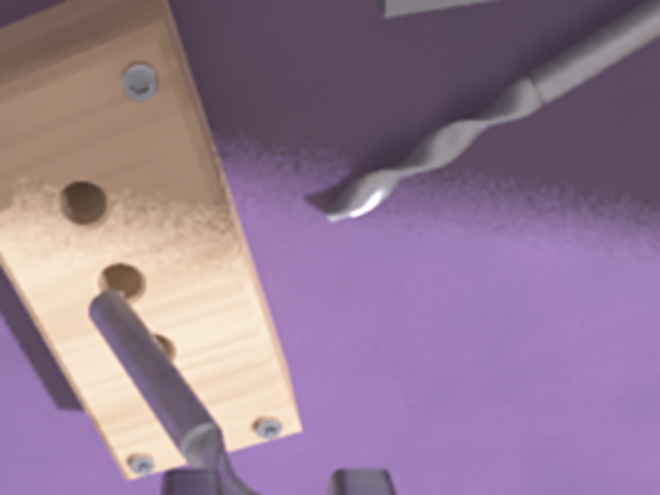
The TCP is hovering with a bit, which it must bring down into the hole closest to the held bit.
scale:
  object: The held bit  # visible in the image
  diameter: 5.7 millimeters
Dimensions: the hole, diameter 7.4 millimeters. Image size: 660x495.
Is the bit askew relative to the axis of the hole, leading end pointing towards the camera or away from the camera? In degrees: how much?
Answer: 2° away

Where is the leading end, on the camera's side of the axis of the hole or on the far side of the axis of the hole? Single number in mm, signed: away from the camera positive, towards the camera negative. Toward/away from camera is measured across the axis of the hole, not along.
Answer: 2

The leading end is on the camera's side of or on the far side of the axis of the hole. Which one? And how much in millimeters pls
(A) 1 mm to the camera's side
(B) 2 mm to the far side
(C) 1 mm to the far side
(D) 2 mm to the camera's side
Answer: B

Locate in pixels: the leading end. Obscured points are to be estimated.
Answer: [105, 305]

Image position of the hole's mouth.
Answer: [82, 206]

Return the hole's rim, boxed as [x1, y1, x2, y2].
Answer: [58, 183, 107, 227]

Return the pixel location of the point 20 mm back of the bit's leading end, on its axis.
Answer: [167, 393]

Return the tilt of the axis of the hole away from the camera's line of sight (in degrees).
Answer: 31

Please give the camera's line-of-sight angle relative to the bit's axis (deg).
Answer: 41

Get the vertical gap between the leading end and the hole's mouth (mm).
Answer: 22

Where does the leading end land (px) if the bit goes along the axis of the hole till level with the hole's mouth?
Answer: [102, 215]

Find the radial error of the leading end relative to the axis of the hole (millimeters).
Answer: 3
